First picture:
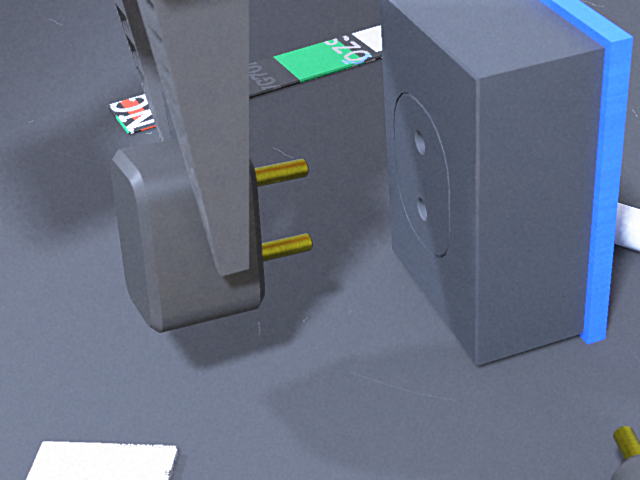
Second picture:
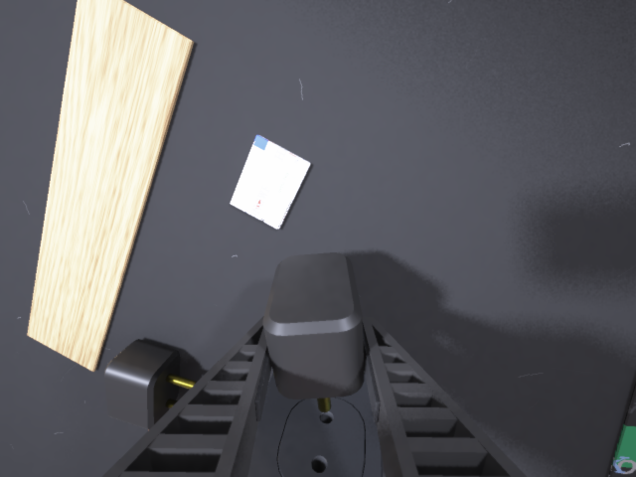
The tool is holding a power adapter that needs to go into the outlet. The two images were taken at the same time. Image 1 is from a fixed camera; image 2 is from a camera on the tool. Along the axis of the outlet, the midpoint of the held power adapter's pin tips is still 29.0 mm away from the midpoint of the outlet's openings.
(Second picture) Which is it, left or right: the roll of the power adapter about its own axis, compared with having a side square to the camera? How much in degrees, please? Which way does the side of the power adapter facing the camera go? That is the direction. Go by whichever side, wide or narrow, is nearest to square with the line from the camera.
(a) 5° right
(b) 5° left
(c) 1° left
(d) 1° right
b
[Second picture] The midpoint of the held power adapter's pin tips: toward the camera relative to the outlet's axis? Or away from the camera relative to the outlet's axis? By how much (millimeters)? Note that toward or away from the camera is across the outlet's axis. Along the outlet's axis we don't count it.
toward, 0.2 mm
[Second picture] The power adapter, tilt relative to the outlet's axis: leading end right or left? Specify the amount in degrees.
right, 5°
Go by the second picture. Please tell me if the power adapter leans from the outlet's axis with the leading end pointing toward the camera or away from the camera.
away
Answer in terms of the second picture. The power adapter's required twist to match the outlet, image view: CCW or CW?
CW
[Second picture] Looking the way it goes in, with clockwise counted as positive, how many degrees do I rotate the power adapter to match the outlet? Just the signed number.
+9
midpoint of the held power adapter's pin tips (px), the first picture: (308, 205)
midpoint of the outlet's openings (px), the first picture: (420, 176)
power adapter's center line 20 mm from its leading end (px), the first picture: (228, 222)
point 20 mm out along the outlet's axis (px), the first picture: (343, 196)
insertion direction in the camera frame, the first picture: [0.94, -0.25, 0.23]
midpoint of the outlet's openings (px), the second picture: (323, 438)
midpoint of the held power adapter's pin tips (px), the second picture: (324, 382)
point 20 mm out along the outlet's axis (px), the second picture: (324, 400)
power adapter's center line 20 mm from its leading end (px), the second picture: (319, 340)
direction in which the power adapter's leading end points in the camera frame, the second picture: [0.09, 0.90, 0.42]
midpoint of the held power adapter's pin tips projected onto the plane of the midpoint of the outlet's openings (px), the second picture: (323, 439)
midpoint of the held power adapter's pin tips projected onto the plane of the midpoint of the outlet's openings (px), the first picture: (420, 175)
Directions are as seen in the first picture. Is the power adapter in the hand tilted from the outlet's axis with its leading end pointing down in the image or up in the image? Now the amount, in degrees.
down, 2°
